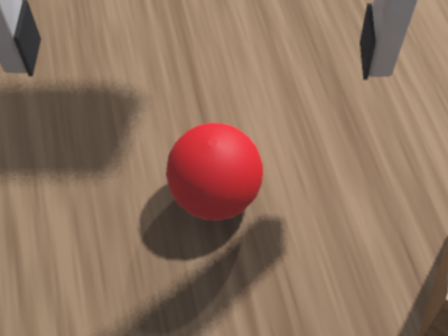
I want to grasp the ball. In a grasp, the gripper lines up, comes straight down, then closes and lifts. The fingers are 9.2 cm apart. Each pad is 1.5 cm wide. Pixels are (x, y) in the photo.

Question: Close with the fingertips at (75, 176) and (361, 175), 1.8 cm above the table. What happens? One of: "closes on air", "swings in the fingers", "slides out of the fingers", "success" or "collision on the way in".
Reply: success
